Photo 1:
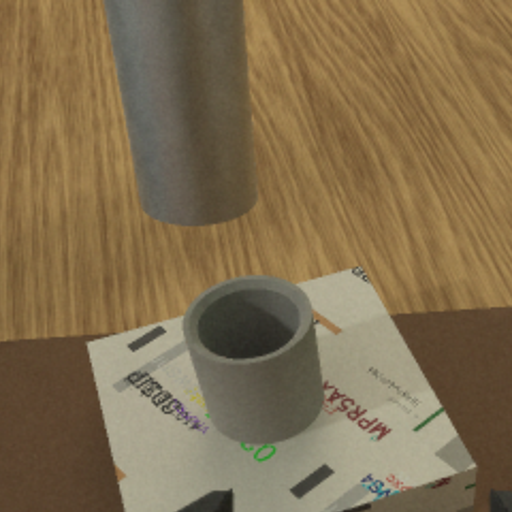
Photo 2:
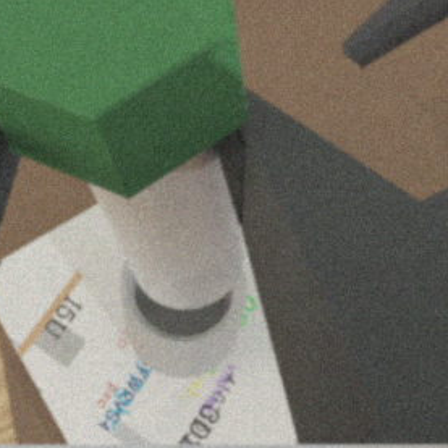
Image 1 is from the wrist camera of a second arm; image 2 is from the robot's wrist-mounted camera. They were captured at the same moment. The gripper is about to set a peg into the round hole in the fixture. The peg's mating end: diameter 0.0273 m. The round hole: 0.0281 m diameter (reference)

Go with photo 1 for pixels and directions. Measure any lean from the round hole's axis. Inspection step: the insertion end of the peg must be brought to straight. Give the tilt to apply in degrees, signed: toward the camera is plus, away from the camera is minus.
-7°

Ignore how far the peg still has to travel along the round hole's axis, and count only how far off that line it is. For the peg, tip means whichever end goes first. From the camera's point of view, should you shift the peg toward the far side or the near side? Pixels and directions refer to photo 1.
The near side

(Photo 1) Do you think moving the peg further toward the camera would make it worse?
No

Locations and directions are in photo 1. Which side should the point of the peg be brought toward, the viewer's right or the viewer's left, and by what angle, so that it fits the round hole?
The viewer's right, 6°

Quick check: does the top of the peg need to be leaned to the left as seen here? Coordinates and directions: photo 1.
Yes.
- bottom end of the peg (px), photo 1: (199, 198)
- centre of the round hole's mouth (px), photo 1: (247, 317)
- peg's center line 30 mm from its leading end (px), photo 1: (181, 60)
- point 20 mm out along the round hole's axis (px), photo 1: (233, 256)
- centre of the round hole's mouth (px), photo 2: (183, 284)
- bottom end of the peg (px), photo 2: (187, 254)
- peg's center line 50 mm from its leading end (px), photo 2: (151, 152)
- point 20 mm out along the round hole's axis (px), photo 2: (184, 258)
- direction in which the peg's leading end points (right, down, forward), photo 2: [0.20, 0.55, 0.81]
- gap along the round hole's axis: 36 mm
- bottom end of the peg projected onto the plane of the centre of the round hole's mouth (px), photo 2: (184, 302)
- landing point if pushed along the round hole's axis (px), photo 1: (228, 316)
